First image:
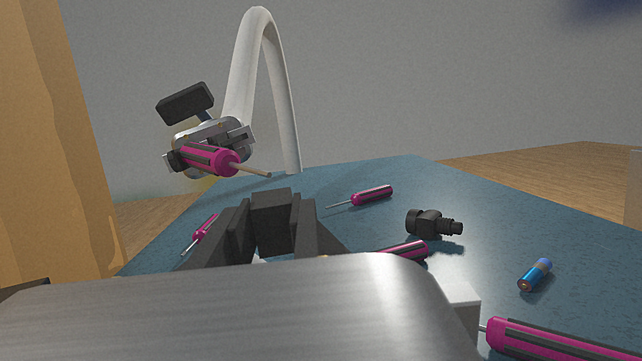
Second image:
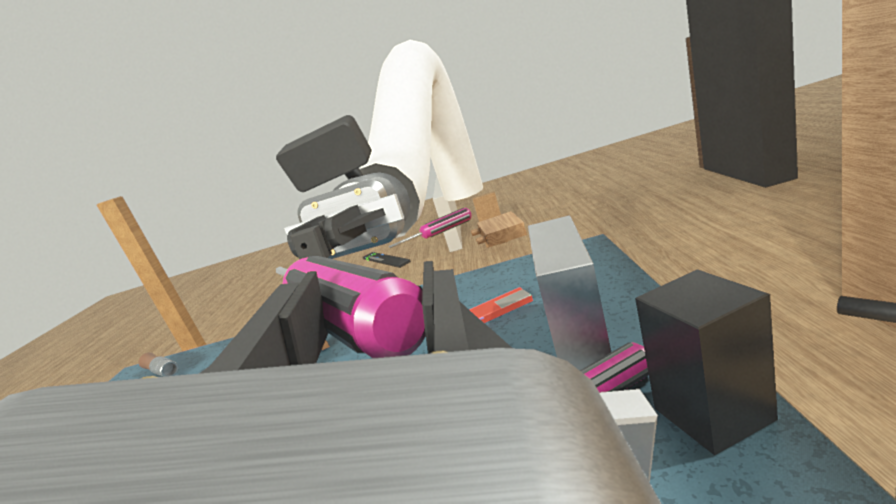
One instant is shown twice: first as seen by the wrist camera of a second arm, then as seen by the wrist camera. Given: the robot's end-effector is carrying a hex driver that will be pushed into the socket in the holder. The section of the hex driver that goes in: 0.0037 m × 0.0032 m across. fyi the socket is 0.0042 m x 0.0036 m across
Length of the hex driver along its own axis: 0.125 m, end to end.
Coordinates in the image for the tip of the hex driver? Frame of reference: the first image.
(269, 175)
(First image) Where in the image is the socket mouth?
(278, 206)
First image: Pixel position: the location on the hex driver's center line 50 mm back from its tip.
(229, 163)
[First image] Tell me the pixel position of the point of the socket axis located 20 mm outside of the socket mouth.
(276, 188)
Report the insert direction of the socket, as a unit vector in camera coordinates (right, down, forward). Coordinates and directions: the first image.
[0.16, 0.32, -0.93]
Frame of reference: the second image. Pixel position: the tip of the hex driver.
(279, 270)
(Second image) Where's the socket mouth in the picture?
(303, 245)
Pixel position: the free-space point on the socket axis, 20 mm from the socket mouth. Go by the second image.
(292, 253)
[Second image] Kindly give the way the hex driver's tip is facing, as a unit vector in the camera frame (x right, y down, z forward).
[-0.53, -0.06, 0.85]
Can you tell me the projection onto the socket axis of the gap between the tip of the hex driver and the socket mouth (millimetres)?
50 mm
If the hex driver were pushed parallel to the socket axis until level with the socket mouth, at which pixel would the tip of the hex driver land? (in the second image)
(310, 248)
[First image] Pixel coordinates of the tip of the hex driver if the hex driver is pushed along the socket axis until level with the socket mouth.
(271, 213)
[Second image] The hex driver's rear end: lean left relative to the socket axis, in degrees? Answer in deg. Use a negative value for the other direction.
-31
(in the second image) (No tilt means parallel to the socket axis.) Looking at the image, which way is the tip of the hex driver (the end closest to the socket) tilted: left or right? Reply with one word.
left
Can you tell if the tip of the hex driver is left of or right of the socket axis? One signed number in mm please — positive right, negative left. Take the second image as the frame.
4
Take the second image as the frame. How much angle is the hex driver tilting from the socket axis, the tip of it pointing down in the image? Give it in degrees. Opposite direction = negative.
7
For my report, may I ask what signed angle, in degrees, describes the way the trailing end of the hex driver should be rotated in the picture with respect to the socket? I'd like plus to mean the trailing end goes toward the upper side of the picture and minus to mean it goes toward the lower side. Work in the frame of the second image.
-7°
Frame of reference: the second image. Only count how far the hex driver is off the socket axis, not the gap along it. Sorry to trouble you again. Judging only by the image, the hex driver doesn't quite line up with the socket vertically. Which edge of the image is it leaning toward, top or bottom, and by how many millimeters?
Bottom, 2 mm
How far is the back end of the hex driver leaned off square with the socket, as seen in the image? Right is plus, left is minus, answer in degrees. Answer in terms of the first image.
-31°
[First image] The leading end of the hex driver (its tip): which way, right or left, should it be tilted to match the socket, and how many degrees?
Left, 31°
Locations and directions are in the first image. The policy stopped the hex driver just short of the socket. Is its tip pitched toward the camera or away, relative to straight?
Its tip is pitched toward the camera.
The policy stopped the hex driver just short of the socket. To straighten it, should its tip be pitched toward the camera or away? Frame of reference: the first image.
Its tip should be pitched away from the camera.
